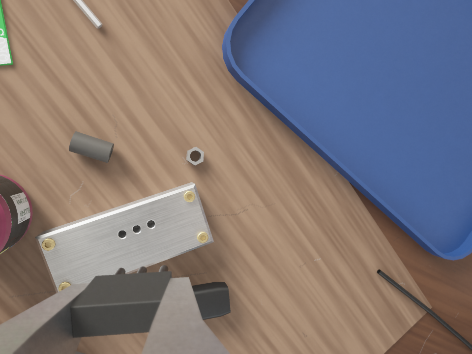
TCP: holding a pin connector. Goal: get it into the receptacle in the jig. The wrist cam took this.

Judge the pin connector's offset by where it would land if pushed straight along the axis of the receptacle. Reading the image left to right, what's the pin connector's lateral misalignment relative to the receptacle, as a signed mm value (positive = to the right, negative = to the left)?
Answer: +3.3 mm
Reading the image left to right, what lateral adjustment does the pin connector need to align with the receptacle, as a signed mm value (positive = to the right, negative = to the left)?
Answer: -3.3 mm
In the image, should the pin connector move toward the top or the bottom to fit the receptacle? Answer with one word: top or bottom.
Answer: top
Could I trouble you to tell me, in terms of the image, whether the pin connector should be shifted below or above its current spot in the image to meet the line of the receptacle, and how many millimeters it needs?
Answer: Above, 3.6 mm
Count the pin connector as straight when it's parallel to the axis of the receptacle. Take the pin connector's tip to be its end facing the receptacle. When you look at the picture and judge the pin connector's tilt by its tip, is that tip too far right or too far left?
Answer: The tip is too far right.
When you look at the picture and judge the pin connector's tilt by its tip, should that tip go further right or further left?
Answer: The tip should go further left.
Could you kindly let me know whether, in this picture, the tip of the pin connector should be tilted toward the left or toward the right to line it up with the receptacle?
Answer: The tip should be tilted toward the left.
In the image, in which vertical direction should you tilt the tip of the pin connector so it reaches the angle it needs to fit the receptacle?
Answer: Down
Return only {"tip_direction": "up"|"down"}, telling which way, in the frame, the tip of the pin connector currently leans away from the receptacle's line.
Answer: {"tip_direction": "up"}
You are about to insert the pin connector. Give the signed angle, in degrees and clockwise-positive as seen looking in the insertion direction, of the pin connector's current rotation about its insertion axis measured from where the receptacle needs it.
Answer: +15°
